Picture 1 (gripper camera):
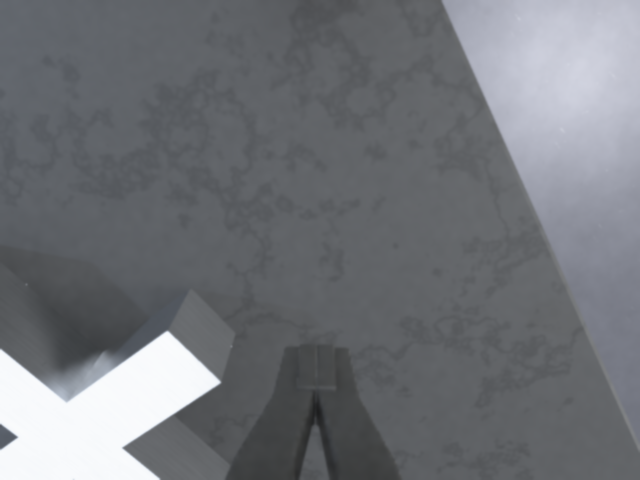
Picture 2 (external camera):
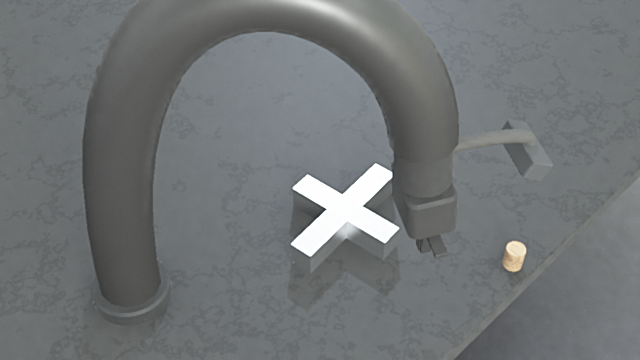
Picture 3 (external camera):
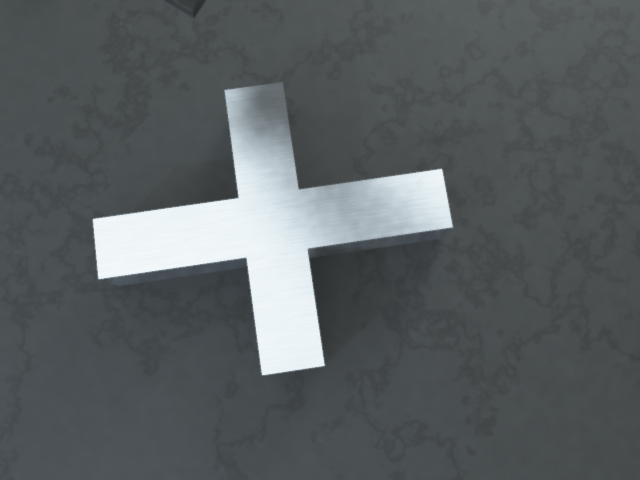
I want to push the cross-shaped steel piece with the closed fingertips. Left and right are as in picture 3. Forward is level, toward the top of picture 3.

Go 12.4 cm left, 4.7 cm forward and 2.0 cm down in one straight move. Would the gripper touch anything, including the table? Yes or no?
No
